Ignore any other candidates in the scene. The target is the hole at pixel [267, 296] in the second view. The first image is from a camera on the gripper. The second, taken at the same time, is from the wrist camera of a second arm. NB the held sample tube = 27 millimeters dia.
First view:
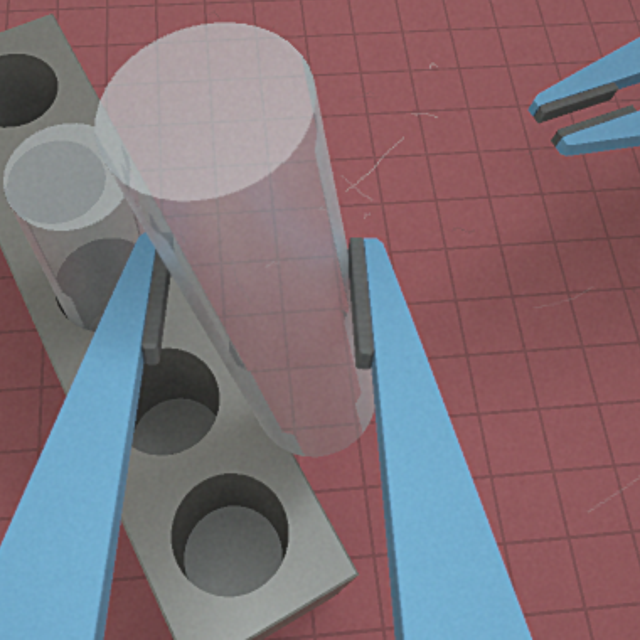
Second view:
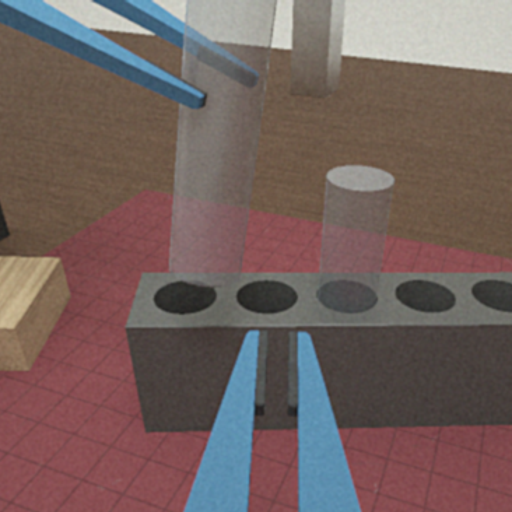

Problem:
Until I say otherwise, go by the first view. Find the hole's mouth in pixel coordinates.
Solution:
(164, 400)

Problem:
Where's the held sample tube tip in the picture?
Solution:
(315, 398)

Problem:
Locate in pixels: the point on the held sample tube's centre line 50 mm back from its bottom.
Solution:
(277, 300)

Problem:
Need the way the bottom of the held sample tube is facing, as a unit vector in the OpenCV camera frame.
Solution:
[0.16, 0.50, 0.85]

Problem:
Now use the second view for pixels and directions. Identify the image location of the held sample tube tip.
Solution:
(204, 273)

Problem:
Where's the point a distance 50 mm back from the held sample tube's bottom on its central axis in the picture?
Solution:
(218, 137)

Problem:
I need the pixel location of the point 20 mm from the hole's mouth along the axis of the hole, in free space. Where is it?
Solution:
(267, 257)

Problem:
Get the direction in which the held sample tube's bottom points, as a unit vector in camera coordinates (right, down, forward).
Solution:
[-0.17, 0.87, 0.47]

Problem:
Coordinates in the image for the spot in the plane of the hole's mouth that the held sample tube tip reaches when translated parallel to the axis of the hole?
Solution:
(209, 334)

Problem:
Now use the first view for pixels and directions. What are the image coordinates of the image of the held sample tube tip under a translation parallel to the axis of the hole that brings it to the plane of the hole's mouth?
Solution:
(307, 431)

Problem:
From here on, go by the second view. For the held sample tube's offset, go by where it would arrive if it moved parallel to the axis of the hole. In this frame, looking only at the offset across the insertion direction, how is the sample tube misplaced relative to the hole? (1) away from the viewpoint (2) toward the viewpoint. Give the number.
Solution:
2

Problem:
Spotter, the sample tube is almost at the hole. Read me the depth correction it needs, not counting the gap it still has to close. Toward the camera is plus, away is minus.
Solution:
-28 mm

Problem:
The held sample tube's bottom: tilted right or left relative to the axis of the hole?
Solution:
left

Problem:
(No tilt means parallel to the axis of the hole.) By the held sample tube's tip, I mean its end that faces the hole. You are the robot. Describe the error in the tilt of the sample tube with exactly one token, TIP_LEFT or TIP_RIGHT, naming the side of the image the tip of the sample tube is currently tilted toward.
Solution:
TIP_LEFT

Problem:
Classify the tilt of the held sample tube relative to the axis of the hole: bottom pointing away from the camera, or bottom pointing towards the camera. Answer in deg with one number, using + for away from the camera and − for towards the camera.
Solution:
-8

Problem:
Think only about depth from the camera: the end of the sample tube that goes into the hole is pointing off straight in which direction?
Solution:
Toward the camera
